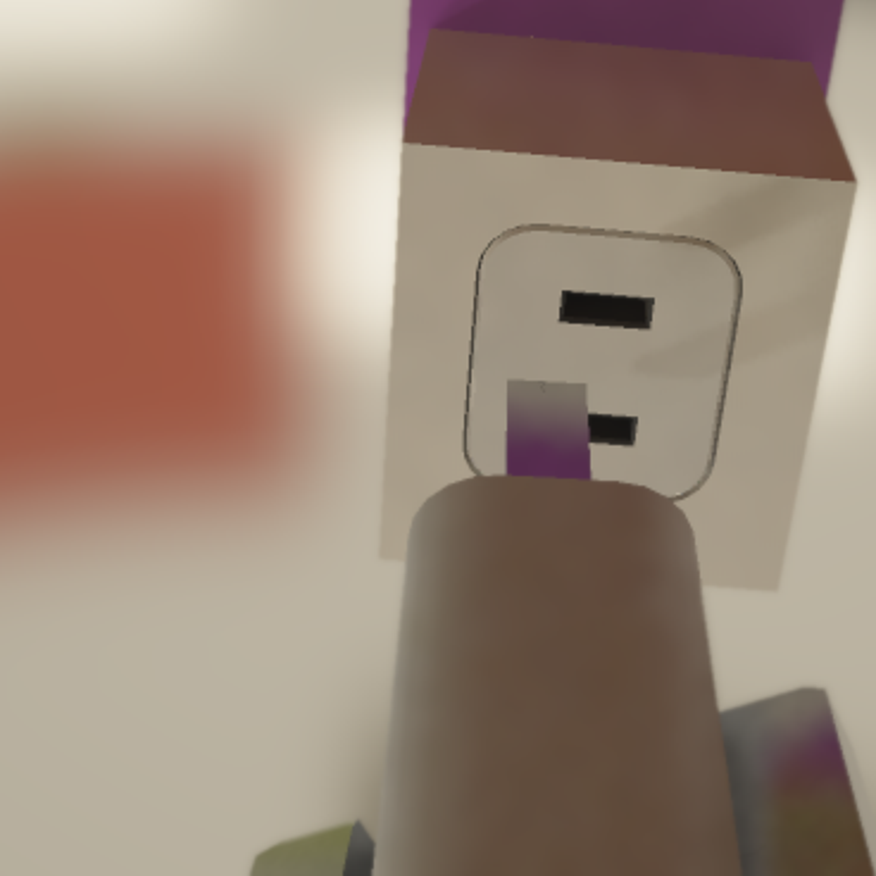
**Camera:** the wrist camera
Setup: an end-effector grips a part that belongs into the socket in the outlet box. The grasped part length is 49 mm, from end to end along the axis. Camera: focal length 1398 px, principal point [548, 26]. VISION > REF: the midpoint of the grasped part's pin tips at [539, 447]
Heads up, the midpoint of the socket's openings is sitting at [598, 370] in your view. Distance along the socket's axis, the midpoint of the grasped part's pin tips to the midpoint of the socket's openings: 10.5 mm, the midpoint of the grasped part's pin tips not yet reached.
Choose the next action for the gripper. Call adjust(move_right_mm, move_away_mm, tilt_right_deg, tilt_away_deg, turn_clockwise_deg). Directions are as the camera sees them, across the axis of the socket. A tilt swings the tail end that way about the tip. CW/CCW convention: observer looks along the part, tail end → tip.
adjust(5.0, 0.0, -2, -3, 0)
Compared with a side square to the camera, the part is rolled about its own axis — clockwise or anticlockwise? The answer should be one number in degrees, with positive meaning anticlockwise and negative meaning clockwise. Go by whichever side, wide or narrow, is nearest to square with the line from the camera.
-5
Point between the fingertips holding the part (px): [547, 788]
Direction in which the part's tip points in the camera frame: [-0.01, -0.43, 0.90]
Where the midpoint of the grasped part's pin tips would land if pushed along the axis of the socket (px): [542, 369]
